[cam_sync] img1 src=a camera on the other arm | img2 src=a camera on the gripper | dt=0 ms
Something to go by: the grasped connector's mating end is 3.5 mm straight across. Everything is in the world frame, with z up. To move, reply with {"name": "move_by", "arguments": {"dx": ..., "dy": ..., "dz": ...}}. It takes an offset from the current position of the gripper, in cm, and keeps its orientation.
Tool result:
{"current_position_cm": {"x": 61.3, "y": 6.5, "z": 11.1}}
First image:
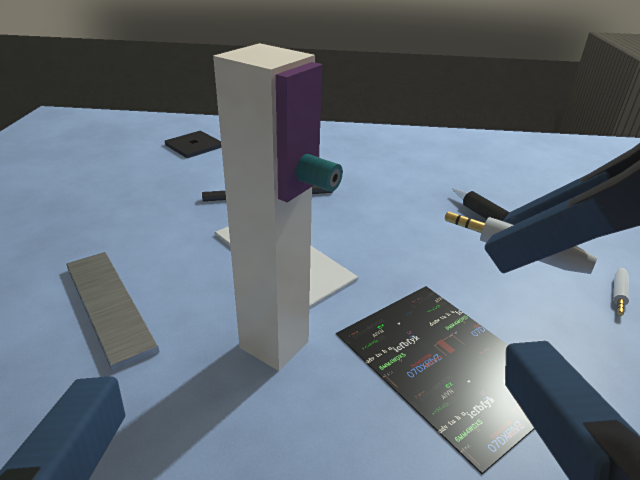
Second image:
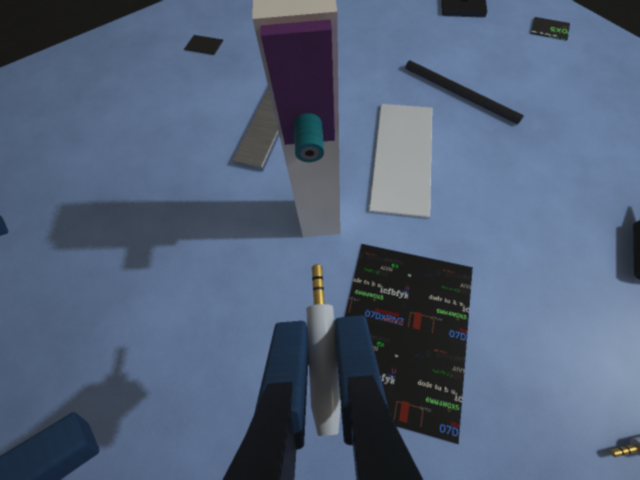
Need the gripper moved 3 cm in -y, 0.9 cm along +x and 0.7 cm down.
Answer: {"name": "move_by", "arguments": {"dx": 0.9, "dy": -3.0, "dz": -0.7}}
